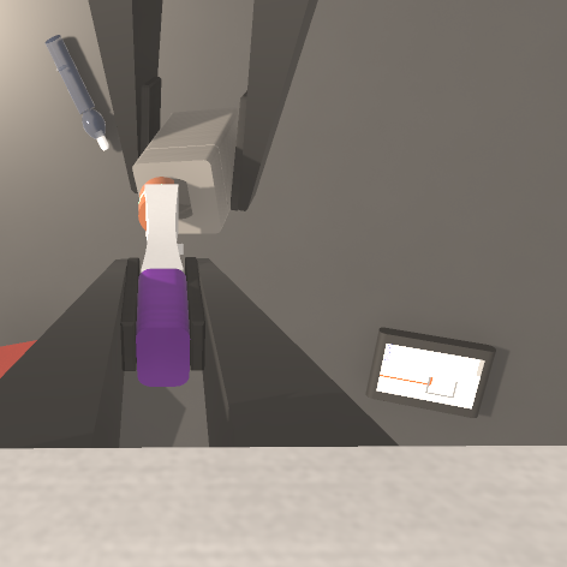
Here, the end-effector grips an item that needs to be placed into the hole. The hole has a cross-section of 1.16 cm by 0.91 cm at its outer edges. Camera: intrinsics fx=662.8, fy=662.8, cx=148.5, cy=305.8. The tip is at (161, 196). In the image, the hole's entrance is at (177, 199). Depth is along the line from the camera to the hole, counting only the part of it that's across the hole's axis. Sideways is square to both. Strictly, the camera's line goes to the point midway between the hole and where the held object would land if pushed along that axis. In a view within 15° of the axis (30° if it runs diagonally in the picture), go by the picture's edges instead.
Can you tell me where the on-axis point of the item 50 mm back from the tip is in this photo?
(162, 315)
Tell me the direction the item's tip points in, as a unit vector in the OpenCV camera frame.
[0.01, -0.59, 0.81]
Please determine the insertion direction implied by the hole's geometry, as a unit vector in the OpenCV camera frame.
[0.31, -0.60, 0.73]
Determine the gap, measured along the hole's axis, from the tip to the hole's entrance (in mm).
1.3 mm
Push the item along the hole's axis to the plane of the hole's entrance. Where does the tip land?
(163, 193)
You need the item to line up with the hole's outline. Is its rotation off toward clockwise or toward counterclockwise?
It's off toward clockwise.
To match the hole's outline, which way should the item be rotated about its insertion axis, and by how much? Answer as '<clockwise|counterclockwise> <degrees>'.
counterclockwise 11
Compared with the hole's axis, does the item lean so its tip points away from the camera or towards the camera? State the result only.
Away
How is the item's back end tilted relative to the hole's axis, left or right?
Right
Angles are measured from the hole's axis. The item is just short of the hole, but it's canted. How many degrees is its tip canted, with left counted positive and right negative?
+14°
